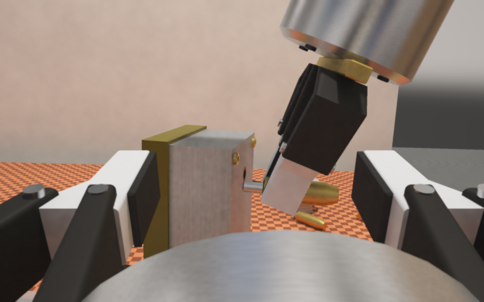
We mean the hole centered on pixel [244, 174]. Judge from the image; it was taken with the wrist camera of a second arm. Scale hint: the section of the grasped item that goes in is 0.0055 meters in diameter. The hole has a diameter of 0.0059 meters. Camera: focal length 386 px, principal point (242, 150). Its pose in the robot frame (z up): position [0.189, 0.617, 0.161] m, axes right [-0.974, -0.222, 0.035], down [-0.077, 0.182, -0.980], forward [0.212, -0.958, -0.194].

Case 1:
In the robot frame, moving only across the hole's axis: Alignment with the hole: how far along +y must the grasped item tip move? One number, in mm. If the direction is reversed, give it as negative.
-23

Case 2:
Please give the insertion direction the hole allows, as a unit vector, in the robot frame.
[1.00, 0.02, 0.00]

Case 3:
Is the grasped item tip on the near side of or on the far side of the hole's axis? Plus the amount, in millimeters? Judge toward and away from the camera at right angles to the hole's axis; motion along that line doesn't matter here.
Can't tell exactly from this view: probably between 26 mm to the near side and 13 mm to the near side. A closer look or another angle would help.

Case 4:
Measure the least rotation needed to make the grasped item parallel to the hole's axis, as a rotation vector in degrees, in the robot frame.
[0, 2, -5]

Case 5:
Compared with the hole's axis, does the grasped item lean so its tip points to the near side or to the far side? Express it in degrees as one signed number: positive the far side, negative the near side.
-5

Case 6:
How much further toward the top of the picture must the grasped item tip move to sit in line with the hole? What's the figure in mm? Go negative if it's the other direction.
6

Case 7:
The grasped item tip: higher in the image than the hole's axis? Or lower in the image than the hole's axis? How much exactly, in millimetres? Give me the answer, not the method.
6 mm lower

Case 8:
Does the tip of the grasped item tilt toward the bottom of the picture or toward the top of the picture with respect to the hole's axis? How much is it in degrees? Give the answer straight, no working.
0°

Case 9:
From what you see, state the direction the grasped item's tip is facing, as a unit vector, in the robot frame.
[0.99, 0.10, 0.03]
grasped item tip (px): (242, 186)
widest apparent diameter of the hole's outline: 10 px
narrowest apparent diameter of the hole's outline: 2 px
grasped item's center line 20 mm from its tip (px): (282, 190)
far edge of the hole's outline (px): (245, 174)
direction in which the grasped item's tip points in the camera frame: [-0.99, -0.08, 0.11]
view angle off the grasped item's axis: 85°

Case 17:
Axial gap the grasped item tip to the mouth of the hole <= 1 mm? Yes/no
no
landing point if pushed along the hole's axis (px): (235, 185)
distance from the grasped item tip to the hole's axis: 23 mm
